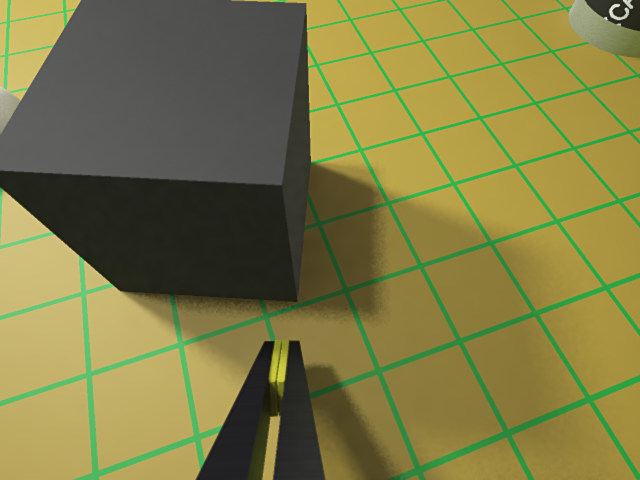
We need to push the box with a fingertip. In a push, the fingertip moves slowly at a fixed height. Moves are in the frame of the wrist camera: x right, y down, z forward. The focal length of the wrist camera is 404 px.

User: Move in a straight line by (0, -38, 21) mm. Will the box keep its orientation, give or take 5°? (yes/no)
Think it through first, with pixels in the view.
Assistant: The push goes from (283, 355) to (288, 235).
In the view, it goes mostly up.
The center of mass is at (202, 164). Projected to the push's height, it's at (213, 192).
The push's line passes right of the center of mass.
Pushing up, right of the center of mass, turns it counterclockwise.
Answer: no

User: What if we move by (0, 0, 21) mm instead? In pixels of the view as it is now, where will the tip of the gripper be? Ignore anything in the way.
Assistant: (288, 338)

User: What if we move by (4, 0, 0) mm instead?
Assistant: (296, 355)

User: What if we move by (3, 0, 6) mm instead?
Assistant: (293, 350)

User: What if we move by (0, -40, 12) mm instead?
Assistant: (286, 229)

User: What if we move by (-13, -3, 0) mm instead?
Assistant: (242, 347)

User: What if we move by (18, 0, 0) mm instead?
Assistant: (339, 355)
